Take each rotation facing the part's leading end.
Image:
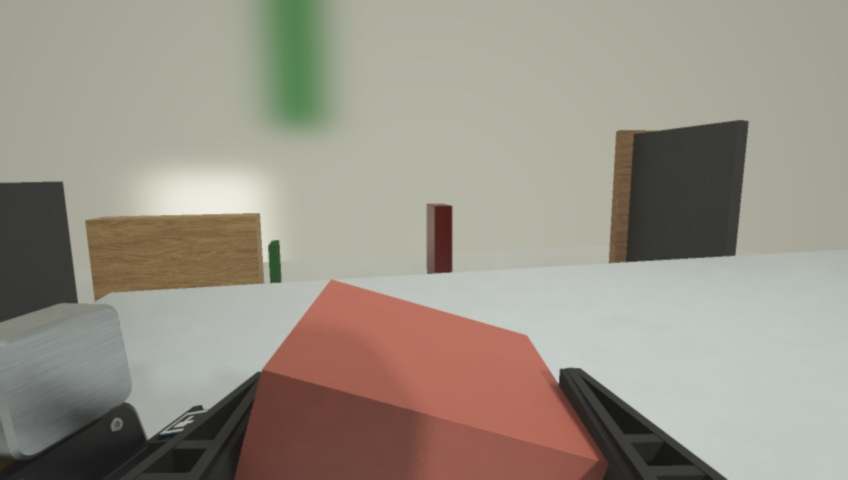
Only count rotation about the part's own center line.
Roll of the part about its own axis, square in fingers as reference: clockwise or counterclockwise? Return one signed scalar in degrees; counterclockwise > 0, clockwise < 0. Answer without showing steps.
17.1
